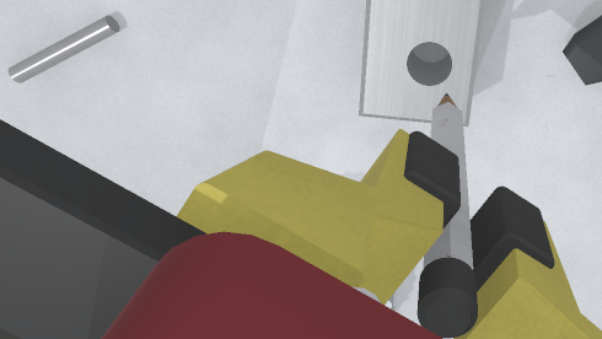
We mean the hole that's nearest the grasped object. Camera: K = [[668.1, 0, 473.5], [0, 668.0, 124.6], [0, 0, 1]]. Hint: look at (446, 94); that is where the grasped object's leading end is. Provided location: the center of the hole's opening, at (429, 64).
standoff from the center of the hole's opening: 14.8 mm

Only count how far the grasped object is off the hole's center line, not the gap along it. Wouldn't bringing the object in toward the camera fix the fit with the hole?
Yes

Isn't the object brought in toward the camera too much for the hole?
No
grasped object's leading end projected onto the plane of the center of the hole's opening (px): (446, 77)

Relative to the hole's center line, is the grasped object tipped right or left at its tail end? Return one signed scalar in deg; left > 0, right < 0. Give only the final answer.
0

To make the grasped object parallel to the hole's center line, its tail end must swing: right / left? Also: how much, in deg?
0°
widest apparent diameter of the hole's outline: 46 px
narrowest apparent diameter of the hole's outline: 44 px
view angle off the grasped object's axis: 18°

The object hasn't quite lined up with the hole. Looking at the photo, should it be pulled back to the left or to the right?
It should be pulled back to the left.

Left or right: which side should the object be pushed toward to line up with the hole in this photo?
left
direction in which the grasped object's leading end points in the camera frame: [-0.04, -0.35, 0.93]
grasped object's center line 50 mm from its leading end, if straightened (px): (447, 180)
